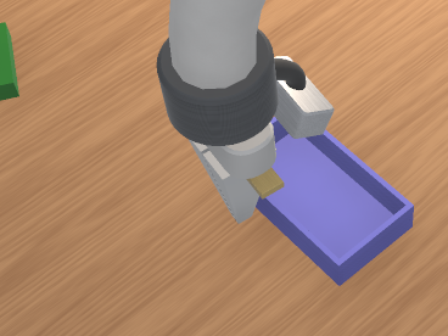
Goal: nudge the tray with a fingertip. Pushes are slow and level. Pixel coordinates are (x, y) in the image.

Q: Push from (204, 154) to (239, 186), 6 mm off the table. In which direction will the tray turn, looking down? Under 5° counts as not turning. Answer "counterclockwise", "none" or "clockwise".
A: counterclockwise
